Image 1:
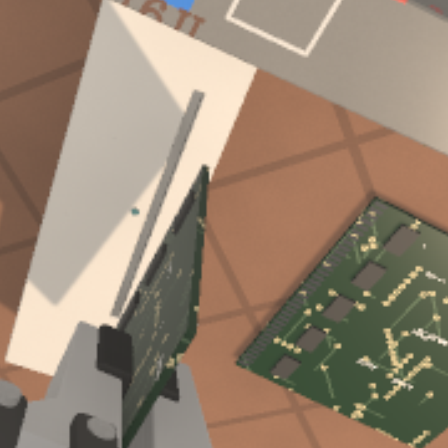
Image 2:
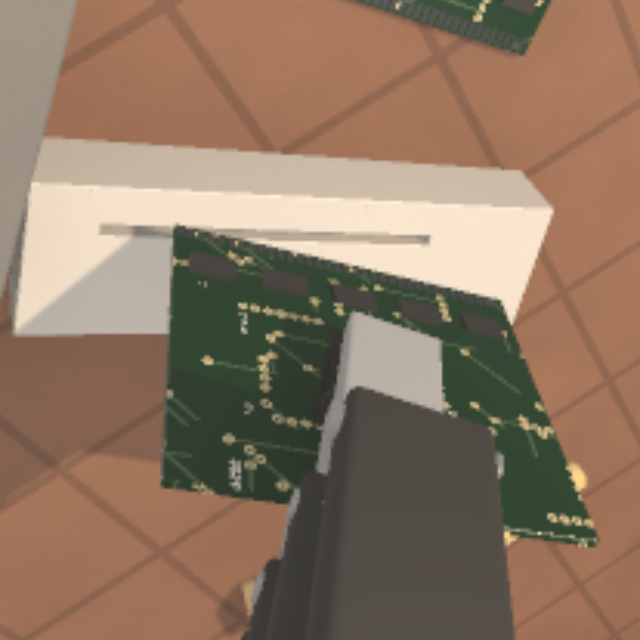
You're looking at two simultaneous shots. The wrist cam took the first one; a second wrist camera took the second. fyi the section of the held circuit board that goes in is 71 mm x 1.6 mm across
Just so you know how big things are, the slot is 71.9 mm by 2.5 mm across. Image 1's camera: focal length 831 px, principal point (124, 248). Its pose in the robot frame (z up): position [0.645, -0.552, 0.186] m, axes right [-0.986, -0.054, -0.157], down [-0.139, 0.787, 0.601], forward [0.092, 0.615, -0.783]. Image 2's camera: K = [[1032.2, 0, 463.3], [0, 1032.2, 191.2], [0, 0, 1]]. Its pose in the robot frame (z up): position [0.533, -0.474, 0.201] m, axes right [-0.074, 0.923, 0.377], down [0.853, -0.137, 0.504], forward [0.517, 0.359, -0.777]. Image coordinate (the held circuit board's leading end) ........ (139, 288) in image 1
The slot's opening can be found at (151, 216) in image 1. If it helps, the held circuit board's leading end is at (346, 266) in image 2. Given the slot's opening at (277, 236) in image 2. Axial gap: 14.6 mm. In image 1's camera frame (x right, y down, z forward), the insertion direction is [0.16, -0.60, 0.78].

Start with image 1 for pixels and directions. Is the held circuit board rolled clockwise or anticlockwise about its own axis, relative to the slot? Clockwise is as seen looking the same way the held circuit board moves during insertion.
clockwise
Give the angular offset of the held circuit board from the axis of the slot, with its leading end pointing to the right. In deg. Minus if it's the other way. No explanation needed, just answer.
0
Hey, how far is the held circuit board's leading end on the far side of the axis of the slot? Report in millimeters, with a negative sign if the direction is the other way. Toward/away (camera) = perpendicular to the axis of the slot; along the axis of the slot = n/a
11.0
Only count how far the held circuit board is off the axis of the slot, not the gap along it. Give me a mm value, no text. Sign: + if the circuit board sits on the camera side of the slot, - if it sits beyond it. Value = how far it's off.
-11.0
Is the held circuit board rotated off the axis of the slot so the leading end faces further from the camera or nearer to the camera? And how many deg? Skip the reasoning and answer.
further, 10 deg
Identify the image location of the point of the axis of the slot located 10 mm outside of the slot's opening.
(146, 241)
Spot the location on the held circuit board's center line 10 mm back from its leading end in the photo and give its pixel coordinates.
(135, 310)
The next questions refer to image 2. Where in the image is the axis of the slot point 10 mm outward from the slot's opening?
(288, 262)
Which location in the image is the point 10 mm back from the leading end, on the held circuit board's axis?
(352, 295)
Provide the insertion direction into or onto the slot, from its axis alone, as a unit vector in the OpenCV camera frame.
[-0.38, -0.50, 0.78]
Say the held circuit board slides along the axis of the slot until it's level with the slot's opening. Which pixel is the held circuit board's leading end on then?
(327, 229)
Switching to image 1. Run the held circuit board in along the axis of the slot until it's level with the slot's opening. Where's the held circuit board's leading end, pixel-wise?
(148, 251)
